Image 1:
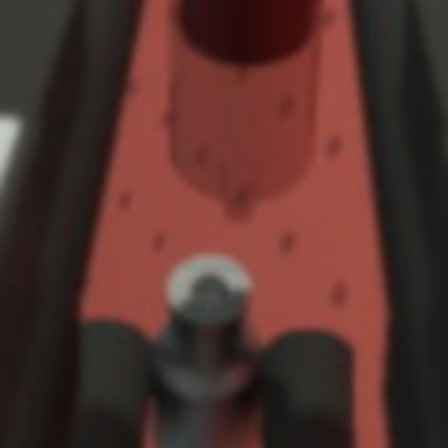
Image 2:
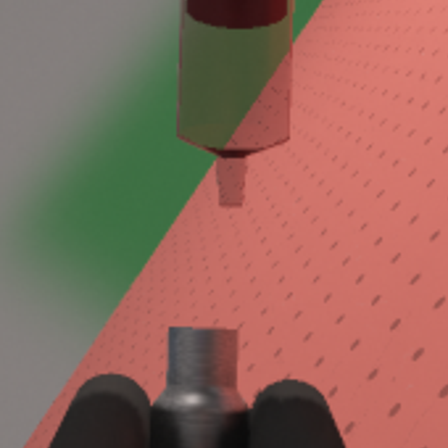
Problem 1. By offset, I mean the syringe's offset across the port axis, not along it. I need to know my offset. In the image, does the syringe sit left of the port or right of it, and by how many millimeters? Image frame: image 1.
Right of it, 3.6 mm
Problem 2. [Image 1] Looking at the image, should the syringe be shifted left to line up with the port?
Yes
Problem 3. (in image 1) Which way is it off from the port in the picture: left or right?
Right
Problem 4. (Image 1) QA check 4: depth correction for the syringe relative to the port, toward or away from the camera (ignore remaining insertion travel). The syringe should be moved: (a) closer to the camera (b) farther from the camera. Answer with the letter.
b
